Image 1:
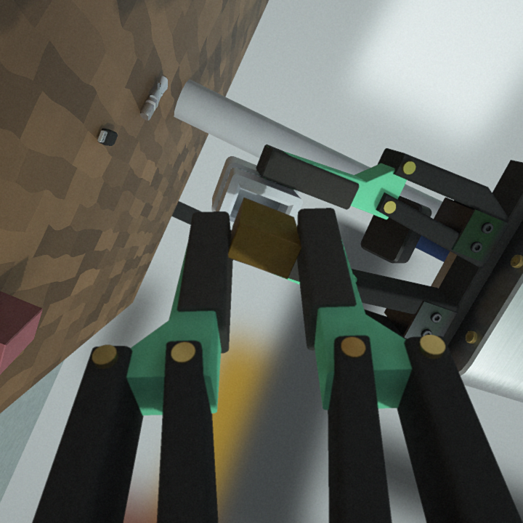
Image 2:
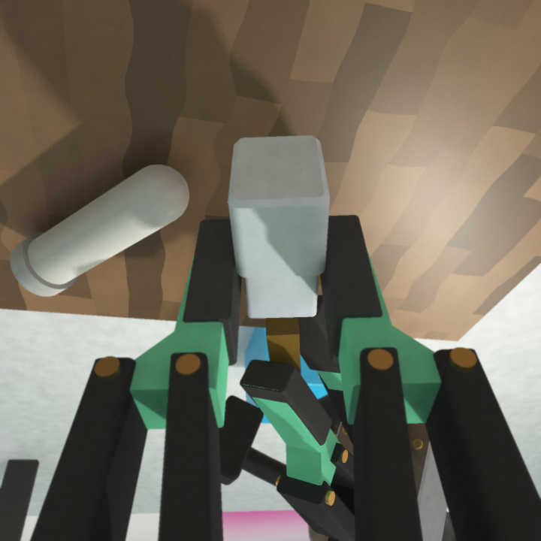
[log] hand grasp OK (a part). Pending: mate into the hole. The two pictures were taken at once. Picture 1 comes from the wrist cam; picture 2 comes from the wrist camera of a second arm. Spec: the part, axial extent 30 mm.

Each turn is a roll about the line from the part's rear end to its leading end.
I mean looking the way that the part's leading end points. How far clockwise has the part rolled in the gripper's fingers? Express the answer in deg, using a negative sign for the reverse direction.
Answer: 24
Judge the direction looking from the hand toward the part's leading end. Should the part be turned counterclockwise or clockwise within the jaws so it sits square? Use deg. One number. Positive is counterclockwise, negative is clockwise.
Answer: 24
